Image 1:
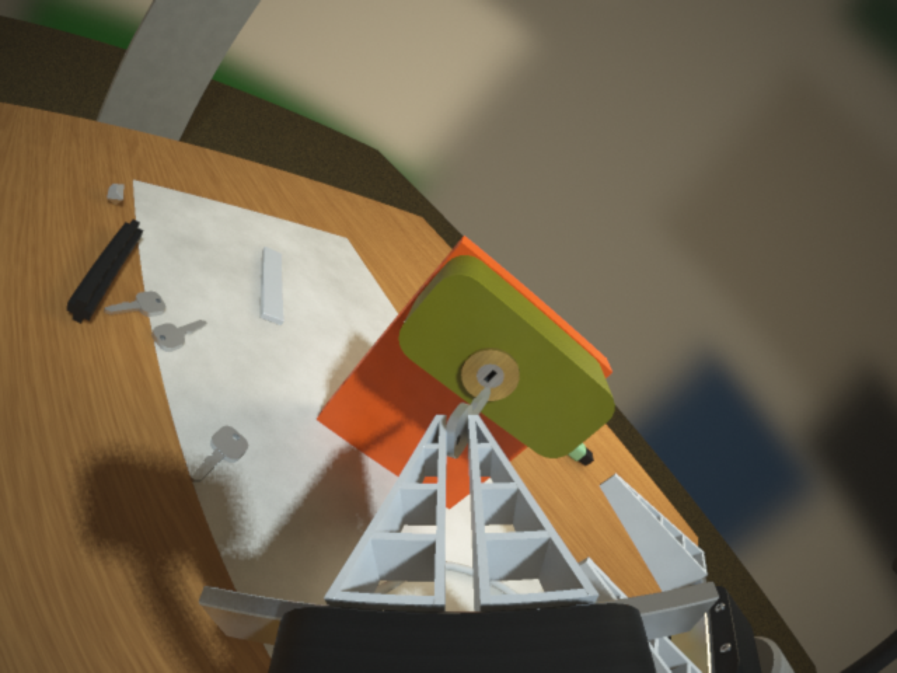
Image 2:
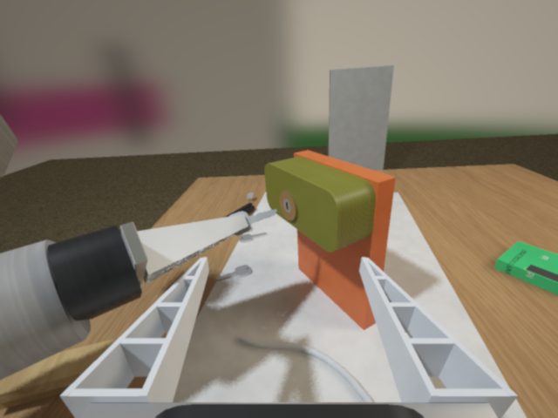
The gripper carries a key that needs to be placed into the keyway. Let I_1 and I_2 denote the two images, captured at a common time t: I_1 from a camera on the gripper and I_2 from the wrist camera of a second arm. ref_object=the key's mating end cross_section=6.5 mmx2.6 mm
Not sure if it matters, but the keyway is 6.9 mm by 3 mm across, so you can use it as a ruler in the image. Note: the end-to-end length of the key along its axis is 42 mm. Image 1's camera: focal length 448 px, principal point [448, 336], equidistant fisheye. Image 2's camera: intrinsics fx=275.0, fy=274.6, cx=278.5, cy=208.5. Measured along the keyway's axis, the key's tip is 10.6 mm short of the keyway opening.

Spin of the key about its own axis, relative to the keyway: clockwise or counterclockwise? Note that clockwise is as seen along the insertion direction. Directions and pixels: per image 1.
Counterclockwise
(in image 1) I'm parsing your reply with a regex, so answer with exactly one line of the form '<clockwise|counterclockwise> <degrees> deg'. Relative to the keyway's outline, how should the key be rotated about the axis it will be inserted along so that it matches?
clockwise 39 deg
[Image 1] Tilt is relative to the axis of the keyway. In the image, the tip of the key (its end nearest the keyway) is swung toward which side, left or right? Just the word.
right
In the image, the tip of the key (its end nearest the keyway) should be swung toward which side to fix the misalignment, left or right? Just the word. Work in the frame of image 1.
left
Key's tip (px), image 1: [487, 389]
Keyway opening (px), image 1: [490, 376]
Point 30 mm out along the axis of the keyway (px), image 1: [488, 412]
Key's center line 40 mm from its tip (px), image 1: [452, 440]
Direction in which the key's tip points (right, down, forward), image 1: [0.40, -0.37, 0.84]
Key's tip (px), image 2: [276, 210]
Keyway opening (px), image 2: [287, 205]
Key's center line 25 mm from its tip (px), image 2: [248, 220]
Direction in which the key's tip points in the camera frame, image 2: [0.93, -0.33, 0.14]
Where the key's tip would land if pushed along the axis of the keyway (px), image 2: [287, 207]
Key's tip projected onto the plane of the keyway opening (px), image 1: [488, 377]
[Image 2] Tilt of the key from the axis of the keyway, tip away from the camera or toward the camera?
Toward
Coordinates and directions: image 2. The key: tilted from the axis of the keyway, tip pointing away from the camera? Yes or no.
No
